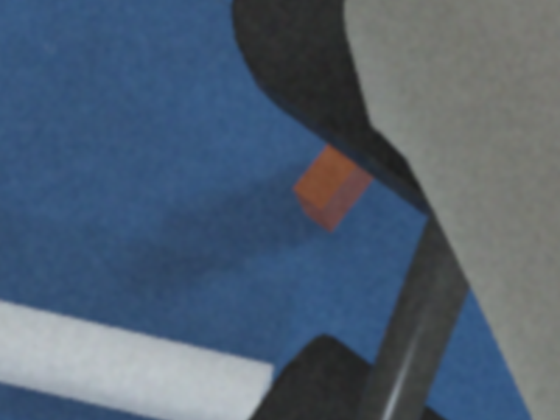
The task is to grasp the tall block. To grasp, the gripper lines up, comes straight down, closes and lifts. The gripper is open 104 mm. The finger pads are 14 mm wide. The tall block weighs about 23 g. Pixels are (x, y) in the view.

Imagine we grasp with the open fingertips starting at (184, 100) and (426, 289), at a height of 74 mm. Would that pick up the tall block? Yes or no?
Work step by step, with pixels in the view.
Way in: clear.
Between the pads: nothing. They close 11 mm short of it.
Answer: No
